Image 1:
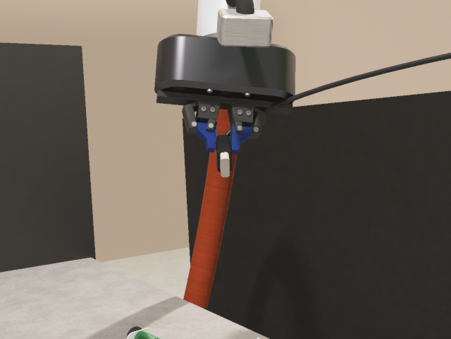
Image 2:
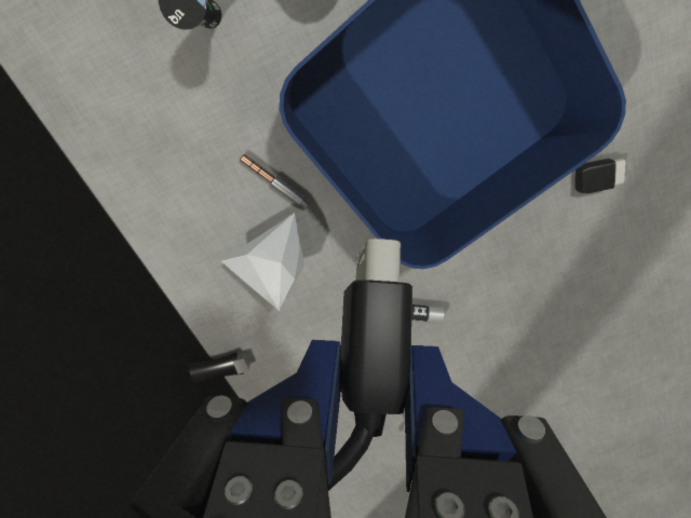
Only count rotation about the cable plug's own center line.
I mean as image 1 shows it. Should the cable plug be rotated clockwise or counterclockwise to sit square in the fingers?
Clockwise
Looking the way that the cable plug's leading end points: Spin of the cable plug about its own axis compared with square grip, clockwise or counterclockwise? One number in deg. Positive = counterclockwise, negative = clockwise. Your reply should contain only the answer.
-9
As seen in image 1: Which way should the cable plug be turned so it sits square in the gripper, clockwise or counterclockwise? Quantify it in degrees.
Clockwise, 9 degrees
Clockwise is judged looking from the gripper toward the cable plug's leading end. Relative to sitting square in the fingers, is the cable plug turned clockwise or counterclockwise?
Clockwise
